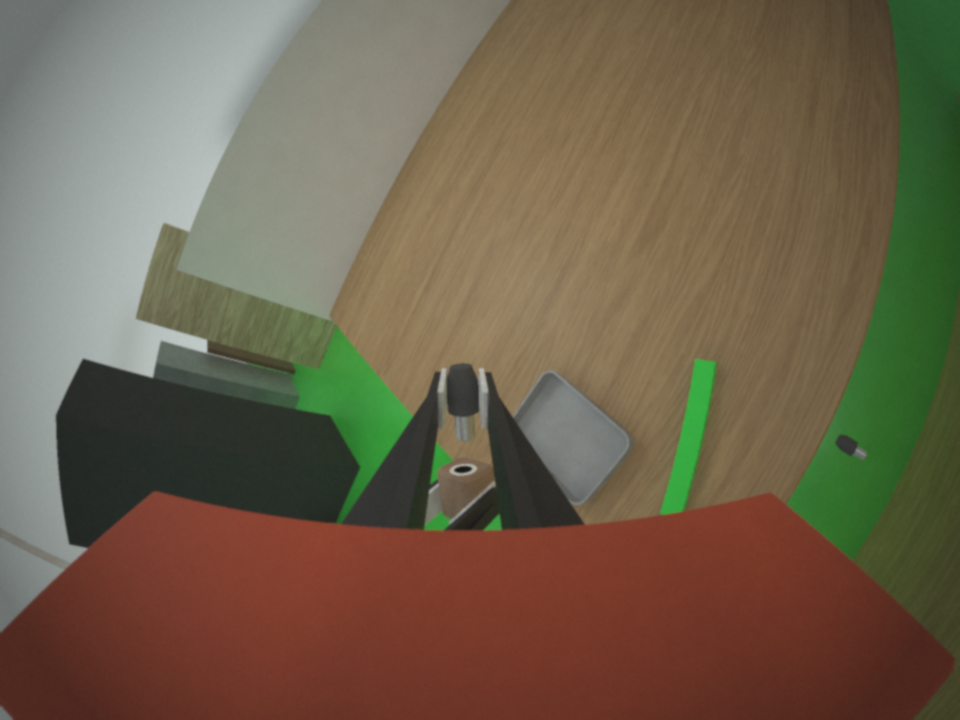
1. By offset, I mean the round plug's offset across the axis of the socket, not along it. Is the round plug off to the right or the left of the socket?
It's off to the right.
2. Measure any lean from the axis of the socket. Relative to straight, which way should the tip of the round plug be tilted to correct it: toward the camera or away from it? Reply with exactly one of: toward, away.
toward
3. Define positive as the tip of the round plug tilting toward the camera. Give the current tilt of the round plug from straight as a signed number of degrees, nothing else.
-7
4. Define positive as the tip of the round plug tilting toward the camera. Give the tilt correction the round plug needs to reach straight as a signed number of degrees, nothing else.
7
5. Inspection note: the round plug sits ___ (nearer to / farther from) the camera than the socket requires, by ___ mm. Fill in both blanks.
Nearer to, 9 mm
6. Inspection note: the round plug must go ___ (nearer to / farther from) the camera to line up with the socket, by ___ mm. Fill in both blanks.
Farther from, 9 mm
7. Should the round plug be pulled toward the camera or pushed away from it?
pushed
